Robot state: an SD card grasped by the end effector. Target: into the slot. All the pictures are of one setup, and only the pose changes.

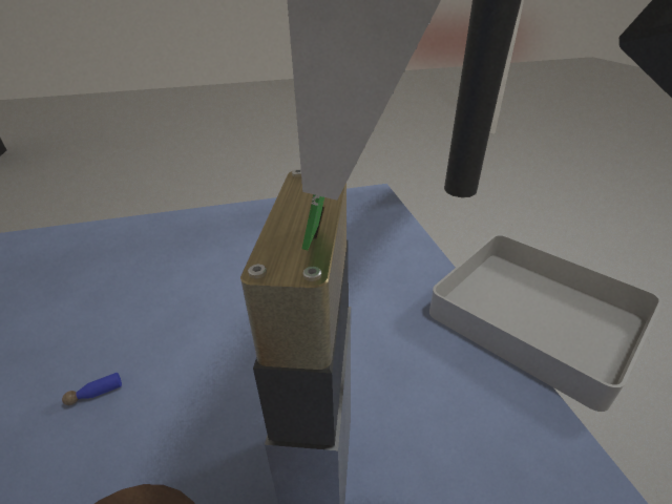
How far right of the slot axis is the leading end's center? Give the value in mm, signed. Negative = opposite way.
-2.6
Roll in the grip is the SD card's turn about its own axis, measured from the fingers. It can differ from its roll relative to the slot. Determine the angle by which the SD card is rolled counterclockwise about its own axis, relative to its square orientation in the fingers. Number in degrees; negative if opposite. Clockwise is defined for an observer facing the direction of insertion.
-2
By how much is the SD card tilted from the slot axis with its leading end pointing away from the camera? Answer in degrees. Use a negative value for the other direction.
-9
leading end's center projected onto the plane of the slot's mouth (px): (310, 243)
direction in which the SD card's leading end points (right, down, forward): [-0.22, 0.88, 0.42]

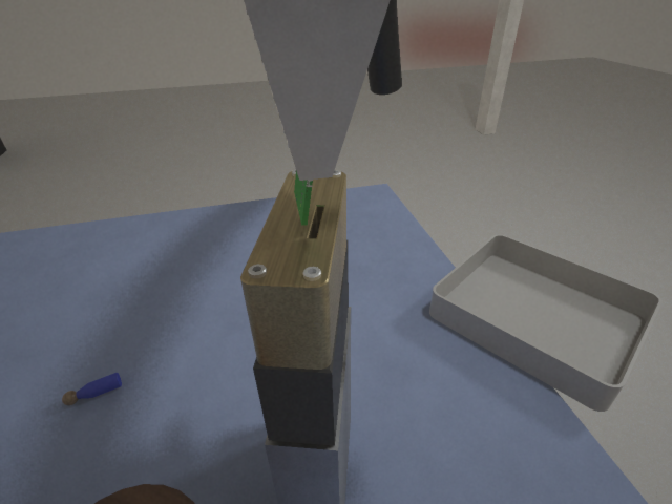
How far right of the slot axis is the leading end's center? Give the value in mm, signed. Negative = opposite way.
-6.0
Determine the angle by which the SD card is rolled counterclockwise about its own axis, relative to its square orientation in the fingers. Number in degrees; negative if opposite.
0
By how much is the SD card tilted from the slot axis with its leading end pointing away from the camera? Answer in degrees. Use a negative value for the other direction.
3
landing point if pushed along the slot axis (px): (301, 219)
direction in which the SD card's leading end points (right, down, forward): [-0.15, 0.78, 0.61]

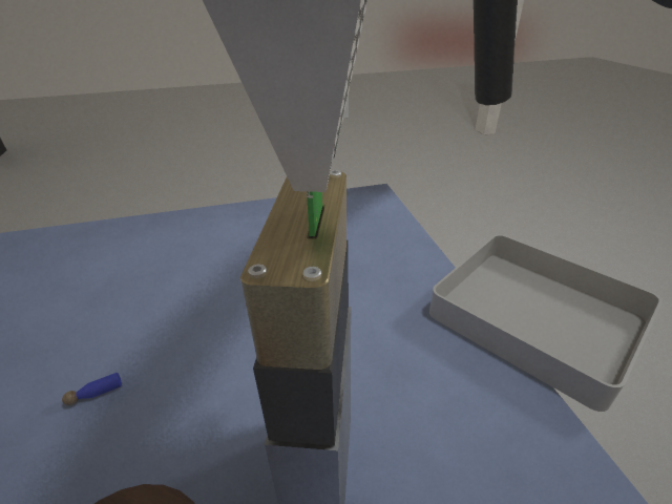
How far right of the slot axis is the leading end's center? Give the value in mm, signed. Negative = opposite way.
0.0
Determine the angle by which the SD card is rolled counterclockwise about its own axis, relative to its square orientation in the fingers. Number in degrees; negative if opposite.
0
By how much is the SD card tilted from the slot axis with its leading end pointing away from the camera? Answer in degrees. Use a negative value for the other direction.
0
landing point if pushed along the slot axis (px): (316, 220)
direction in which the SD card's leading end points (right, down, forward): [0.01, 0.82, 0.58]

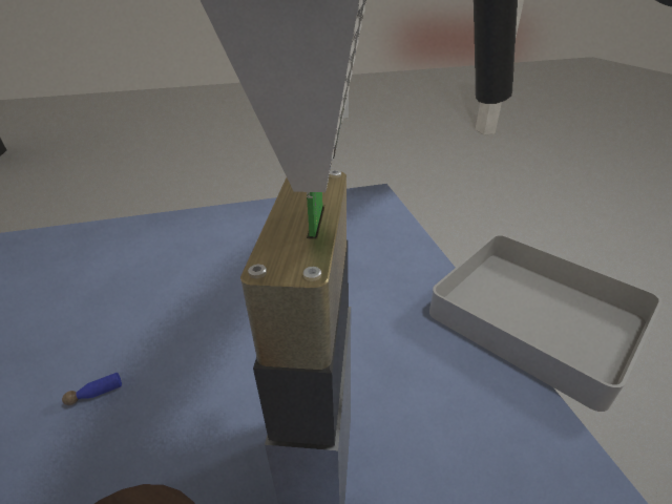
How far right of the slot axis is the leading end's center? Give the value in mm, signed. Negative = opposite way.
0.0
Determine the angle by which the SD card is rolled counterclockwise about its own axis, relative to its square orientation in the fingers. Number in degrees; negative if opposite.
0
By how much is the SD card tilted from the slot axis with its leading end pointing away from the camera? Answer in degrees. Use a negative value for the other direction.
0
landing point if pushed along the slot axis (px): (316, 220)
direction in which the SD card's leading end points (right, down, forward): [0.02, 0.82, 0.58]

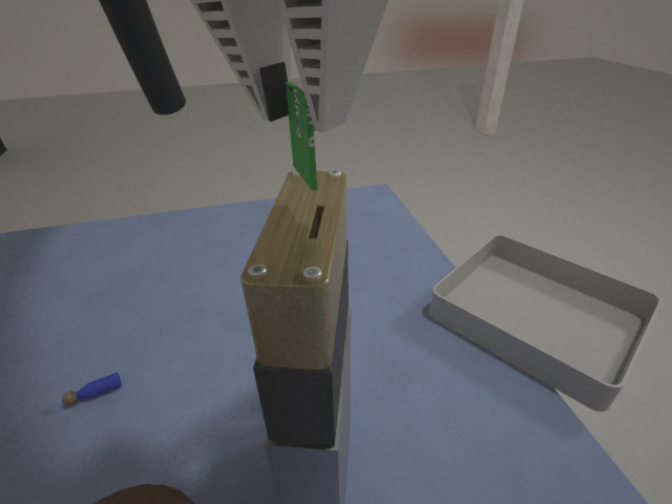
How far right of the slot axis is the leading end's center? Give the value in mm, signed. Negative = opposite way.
-3.6
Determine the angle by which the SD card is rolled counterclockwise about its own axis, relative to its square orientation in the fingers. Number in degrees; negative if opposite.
-27
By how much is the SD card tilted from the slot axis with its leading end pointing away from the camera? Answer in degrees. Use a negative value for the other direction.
0
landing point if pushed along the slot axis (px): (307, 216)
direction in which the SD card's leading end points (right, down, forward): [0.03, 0.82, 0.58]
